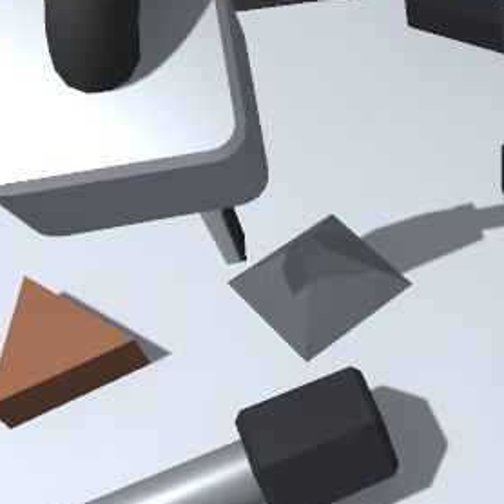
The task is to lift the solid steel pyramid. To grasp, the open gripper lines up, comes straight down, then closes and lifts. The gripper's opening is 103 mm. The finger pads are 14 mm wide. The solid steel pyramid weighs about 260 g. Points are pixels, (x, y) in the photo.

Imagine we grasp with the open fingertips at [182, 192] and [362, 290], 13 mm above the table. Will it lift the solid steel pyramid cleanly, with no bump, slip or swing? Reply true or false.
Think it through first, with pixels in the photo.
Way in: clear.
The fingers overlap it by 12 mm from their tips.
They meet a corner or a slope.
That's too steep for friction to hold.
Answer: false
